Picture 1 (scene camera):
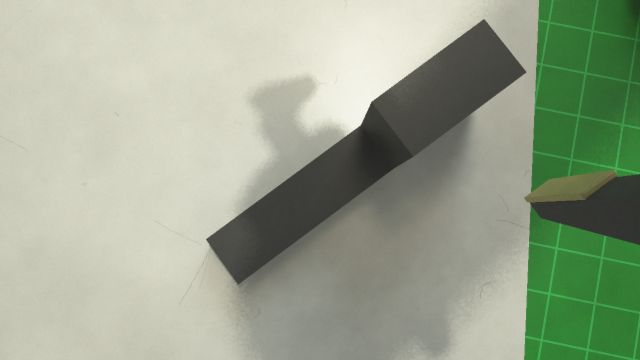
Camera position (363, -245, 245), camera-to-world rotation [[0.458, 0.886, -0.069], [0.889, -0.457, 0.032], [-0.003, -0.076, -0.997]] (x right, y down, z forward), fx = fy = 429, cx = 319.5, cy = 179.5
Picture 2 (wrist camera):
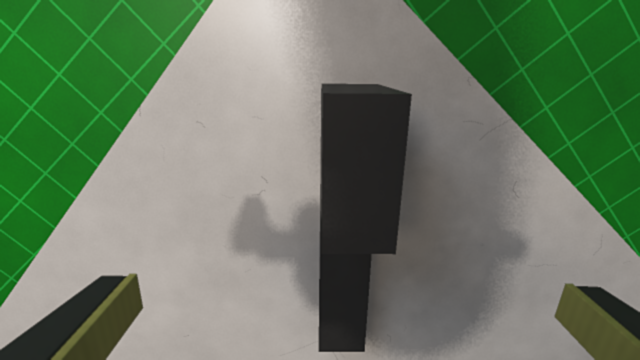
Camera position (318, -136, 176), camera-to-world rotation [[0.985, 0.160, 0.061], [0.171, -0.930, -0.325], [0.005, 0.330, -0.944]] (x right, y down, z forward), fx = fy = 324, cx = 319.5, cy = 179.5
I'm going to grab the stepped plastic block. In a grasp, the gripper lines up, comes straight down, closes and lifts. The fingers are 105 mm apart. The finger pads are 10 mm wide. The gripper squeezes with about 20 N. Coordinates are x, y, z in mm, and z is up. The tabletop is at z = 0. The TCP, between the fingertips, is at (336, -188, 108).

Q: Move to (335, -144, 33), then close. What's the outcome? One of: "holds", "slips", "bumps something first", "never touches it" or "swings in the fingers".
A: holds

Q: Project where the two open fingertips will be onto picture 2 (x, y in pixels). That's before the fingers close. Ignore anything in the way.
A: (231, 88) and (476, 96)

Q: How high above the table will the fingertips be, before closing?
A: 33 mm
